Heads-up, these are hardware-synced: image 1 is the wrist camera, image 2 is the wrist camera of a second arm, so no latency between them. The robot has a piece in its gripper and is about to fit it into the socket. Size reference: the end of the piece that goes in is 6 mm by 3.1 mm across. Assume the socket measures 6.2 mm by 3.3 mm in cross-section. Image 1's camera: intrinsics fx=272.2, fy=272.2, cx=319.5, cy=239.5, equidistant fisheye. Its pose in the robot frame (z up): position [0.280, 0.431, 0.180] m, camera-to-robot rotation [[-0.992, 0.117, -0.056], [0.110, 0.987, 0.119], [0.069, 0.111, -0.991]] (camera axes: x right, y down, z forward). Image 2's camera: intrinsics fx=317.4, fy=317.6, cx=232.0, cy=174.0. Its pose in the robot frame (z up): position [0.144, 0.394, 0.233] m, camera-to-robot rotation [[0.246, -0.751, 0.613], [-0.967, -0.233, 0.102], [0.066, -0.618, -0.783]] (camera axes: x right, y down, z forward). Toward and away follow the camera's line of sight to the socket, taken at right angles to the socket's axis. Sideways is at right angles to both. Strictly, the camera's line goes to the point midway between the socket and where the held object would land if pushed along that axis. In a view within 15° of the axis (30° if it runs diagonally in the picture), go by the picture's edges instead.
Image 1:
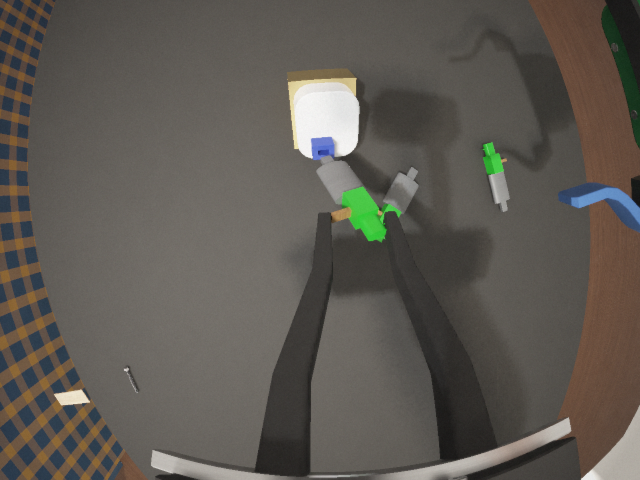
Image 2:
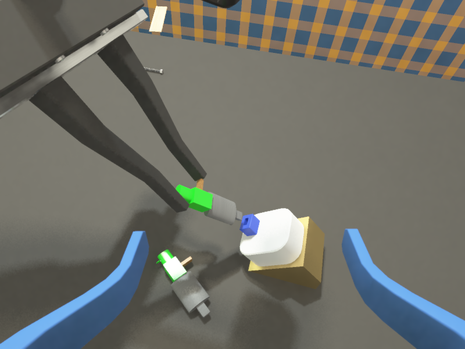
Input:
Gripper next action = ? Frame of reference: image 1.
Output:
Tilt the piece's back end 14° left and 9° to the near side, pivoting on its tip. Then guide it straight in.
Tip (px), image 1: [325, 158]
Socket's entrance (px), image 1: [323, 152]
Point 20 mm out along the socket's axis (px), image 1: [329, 172]
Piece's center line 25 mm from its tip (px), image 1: [345, 187]
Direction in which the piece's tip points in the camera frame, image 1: [-0.39, -0.76, 0.53]
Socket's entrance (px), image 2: [246, 221]
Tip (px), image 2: [240, 216]
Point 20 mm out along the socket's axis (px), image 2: [229, 206]
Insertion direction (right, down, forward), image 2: [0.61, 0.61, 0.50]
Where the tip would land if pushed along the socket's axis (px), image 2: [246, 221]
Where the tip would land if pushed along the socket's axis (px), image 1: [323, 152]
